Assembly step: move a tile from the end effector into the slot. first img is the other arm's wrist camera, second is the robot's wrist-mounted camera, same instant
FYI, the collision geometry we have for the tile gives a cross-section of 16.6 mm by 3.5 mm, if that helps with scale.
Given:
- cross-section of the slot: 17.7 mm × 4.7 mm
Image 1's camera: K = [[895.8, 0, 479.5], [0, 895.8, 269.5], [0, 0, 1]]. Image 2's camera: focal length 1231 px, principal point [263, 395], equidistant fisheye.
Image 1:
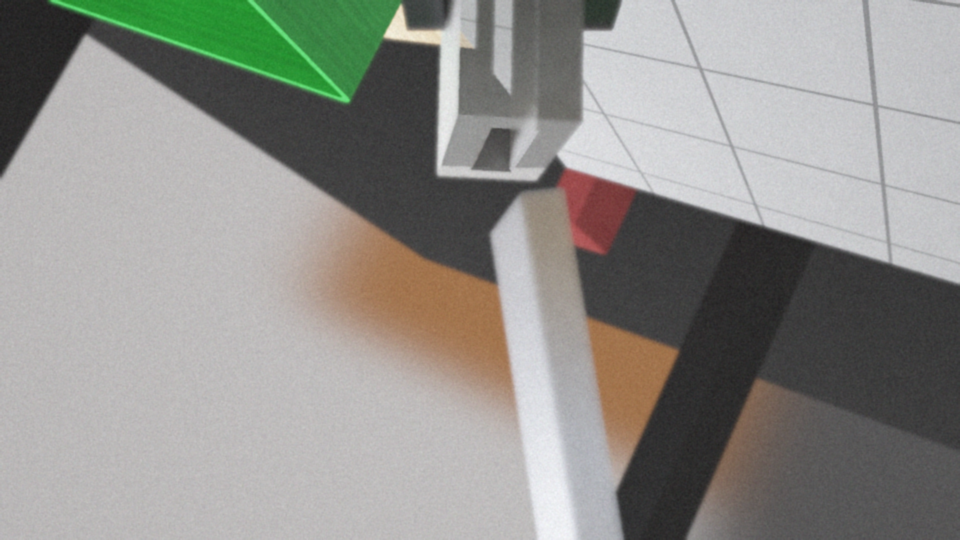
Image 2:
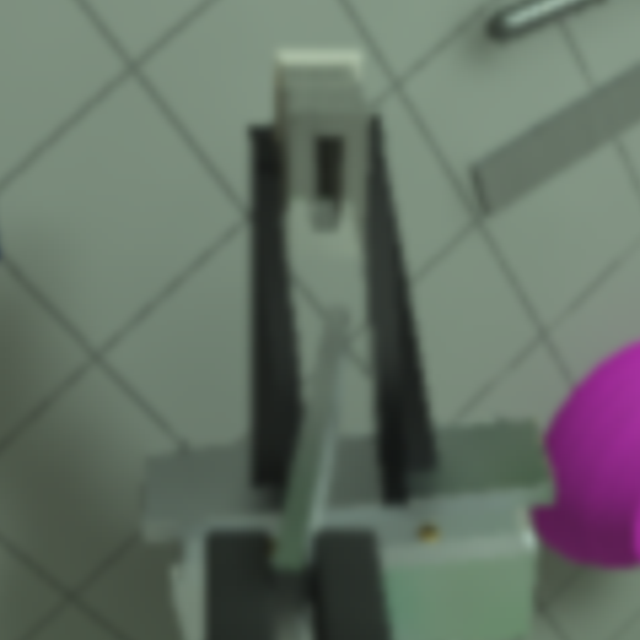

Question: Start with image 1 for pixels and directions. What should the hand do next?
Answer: Swing the tile's tail end 10° to the left, pivoting on its leading end. Shift the tile 2 mm to the left and 24 mm further from the camera. Then guide it straight in.

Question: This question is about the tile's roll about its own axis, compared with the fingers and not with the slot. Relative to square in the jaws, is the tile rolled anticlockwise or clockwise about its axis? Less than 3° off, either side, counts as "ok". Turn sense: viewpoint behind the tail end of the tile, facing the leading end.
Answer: ok
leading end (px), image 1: [523, 211]
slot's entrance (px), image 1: [501, 151]
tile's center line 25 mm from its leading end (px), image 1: [570, 501]
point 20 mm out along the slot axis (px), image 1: [498, 324]
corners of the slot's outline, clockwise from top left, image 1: [492, 128], [535, 131], [509, 171], [472, 169]
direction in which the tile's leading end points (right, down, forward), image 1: [-0.15, -0.98, 0.12]
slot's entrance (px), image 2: [328, 186]
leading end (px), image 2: [336, 347]
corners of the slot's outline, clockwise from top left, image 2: [316, 136], [344, 136], [339, 234], [312, 234]
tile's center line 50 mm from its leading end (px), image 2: [301, 531]
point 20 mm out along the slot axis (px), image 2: [338, 235]
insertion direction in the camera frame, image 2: [-0.03, -0.53, 0.85]
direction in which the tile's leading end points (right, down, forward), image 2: [0.14, -0.52, 0.84]
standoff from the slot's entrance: 12 mm
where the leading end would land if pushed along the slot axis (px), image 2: [330, 314]
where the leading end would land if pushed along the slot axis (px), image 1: [525, 79]

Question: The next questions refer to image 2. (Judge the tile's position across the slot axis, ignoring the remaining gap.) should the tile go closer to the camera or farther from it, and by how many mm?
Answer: closer to the camera, 24 mm

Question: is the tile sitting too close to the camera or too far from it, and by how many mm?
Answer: too far from the camera, 24 mm

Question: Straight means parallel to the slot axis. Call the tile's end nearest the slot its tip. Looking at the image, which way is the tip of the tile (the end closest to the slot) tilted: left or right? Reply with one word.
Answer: right

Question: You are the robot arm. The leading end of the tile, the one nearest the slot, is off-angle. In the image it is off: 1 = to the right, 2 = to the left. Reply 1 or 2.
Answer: 1
